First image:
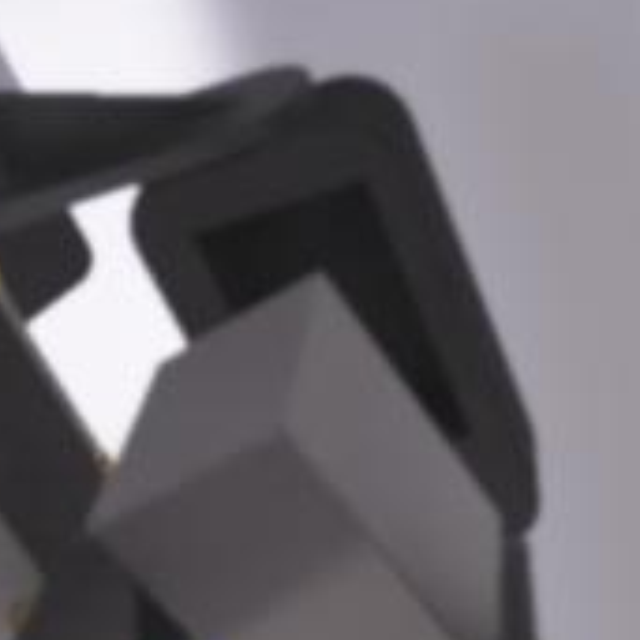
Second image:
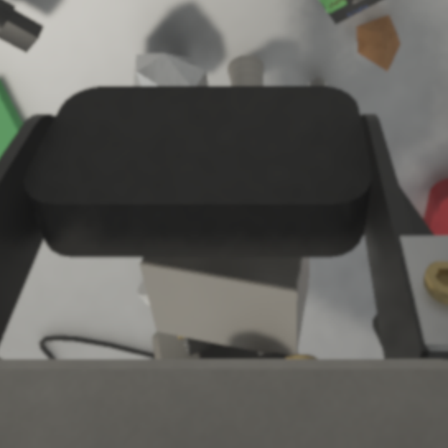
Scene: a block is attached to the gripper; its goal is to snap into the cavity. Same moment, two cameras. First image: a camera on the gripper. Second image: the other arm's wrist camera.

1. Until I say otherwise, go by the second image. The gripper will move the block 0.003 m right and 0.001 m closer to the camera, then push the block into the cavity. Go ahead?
No. Twist the block 12° clockwise, as seen from its tail end. Then make that move, and slide it straight in.

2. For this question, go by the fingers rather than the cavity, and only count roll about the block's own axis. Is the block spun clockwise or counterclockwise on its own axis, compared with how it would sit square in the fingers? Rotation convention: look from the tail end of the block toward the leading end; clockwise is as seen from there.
Counterclockwise

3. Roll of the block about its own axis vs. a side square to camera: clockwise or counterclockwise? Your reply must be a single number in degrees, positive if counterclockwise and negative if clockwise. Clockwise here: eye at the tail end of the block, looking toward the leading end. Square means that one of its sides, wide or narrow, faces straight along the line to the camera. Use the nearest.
20
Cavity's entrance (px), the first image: (338, 340)
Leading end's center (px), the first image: (336, 440)
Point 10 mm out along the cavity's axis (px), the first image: (330, 384)
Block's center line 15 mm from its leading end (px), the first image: (321, 524)
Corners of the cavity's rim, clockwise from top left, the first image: (189, 234), (364, 178), (473, 435), (316, 480)
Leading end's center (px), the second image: (228, 237)
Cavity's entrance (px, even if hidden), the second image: (238, 187)
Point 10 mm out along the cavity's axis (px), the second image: (240, 218)
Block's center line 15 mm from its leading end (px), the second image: (232, 276)
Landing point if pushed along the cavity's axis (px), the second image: (224, 187)
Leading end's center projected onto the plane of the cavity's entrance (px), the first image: (349, 359)
